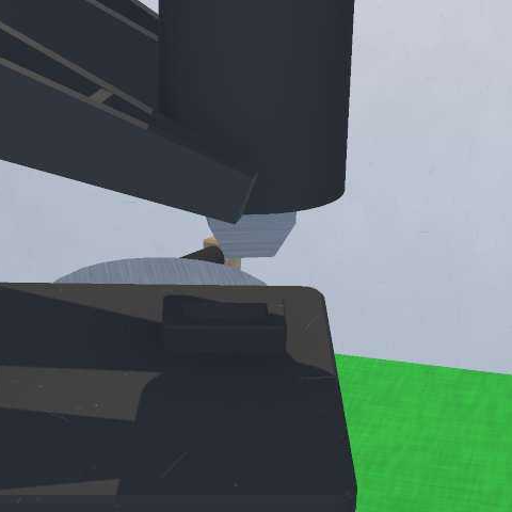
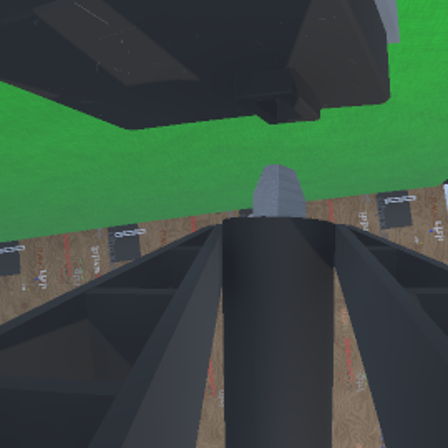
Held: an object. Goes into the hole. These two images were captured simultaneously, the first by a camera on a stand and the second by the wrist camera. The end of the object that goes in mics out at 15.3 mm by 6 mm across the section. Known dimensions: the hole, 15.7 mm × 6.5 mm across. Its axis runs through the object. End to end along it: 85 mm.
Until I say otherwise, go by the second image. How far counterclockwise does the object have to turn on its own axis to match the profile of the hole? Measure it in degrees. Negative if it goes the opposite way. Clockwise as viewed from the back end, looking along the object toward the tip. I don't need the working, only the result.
-7

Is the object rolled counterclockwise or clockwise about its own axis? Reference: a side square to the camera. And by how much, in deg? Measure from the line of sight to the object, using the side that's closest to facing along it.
counterclockwise, 25 degrees

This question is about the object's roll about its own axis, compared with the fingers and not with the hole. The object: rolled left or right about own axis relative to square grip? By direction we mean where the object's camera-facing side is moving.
left

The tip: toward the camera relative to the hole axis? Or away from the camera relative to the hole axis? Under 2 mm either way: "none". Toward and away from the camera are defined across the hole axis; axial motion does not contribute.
away

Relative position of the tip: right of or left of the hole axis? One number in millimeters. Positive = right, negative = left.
0.0
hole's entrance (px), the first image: (224, 310)
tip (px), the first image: (249, 253)
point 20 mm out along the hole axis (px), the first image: (226, 208)
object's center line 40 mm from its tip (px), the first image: (256, 33)
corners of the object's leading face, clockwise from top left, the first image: (223, 250), (271, 248), (274, 256), (226, 258)
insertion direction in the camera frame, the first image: [-0.05, 0.91, 0.42]
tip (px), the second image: (280, 167)
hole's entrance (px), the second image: (279, 110)
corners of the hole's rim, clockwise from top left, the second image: (252, 101), (282, 98), (304, 118), (277, 120)
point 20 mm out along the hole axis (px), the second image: (280, 201)
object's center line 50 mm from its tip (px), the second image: (280, 394)
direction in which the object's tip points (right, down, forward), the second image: [0.00, -1.00, 0.04]
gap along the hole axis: 11.9 mm
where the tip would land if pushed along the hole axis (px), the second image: (279, 115)
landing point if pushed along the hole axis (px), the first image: (247, 313)
